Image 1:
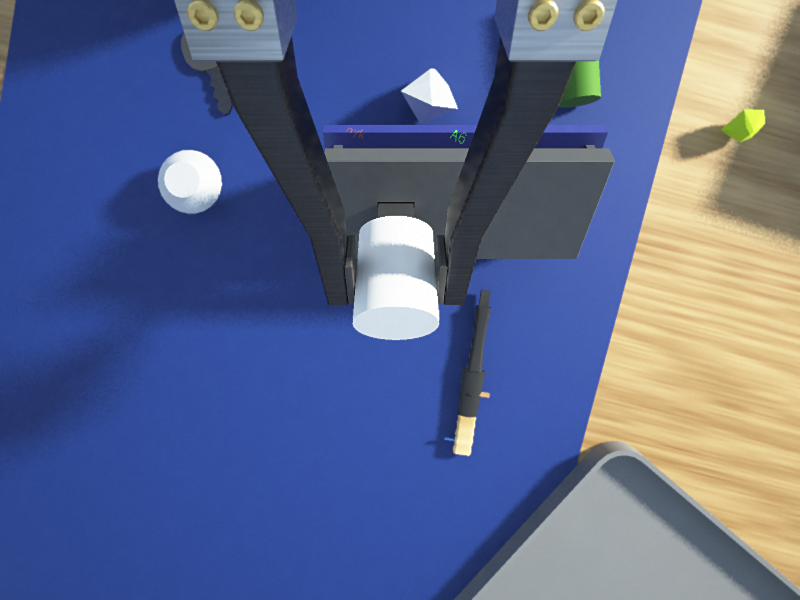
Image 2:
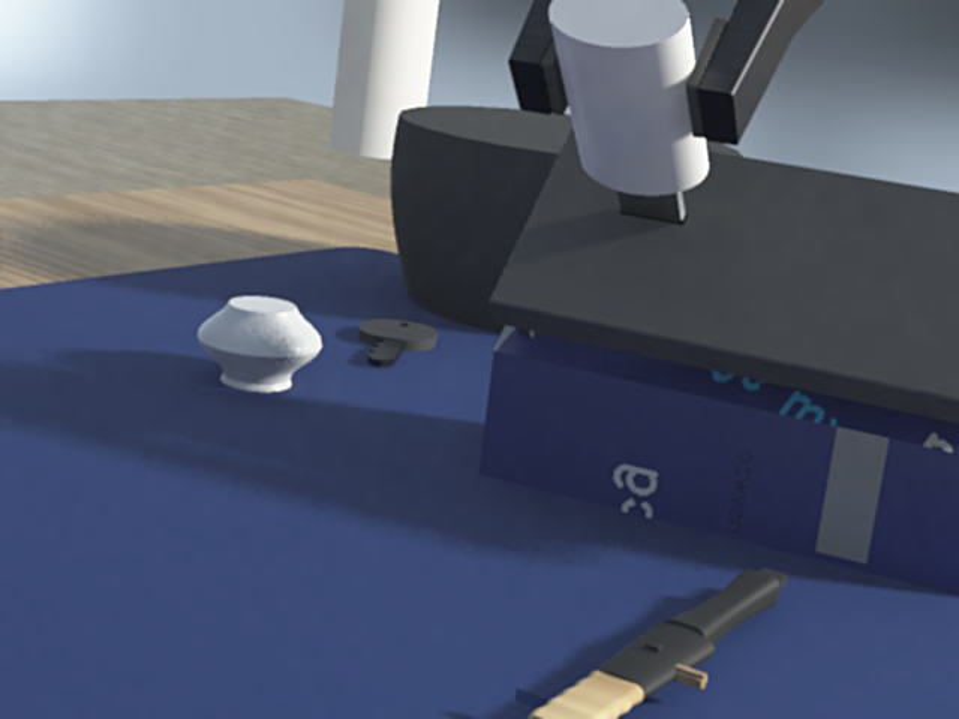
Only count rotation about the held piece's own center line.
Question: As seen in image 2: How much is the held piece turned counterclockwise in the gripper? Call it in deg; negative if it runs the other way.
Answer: 0
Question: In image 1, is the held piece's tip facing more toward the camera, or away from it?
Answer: away
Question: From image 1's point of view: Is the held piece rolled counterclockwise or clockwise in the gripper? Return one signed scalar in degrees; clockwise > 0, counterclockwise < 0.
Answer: 0
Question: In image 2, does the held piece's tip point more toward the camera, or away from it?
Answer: away
